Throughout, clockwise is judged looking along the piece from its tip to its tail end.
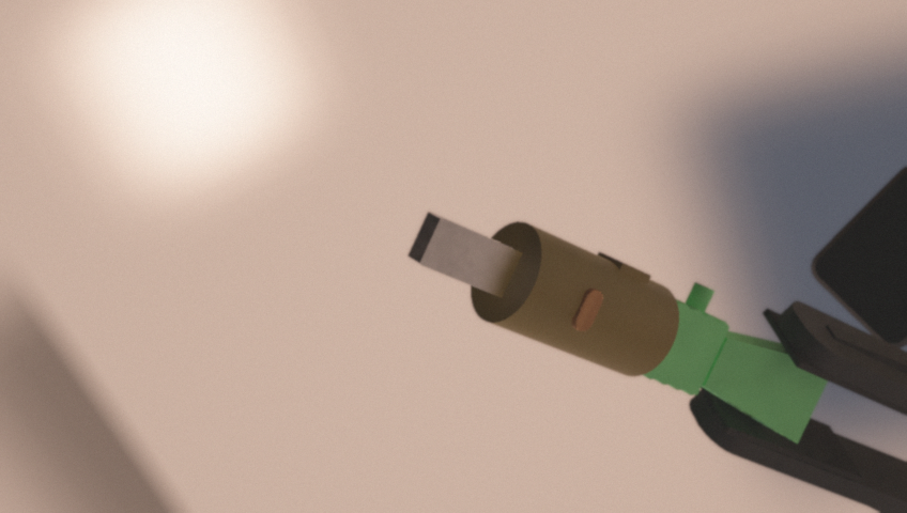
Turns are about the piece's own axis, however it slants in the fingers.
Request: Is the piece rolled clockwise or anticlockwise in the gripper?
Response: Anticlockwise
